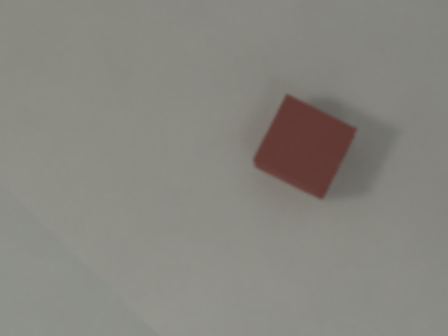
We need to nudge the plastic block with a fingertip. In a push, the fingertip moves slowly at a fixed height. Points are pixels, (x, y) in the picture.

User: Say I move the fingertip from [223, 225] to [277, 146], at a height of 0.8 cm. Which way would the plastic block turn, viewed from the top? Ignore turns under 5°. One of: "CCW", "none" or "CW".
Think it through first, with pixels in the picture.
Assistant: In the picture, it goes mostly up.
The center of mass is at [304, 148].
The push's line passes left of the center of mass.
Pushing up, left of the center of mass, turns it clockwise.
Answer: CW
